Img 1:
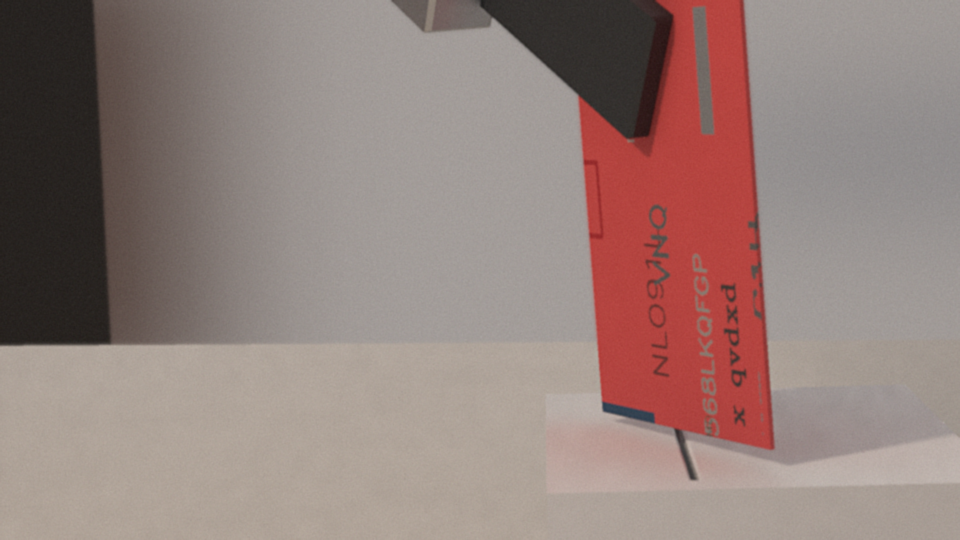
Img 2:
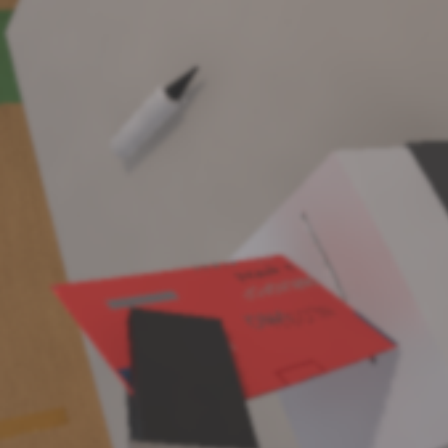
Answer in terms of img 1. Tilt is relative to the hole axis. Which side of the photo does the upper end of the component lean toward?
The left.
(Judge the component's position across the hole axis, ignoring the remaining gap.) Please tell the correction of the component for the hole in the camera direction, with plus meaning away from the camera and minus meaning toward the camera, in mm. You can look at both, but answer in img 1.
-3 mm
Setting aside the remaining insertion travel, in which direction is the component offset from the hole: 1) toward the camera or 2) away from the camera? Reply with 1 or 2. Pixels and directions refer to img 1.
2
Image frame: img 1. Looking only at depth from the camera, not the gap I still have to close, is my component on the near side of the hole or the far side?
It's on the far side.
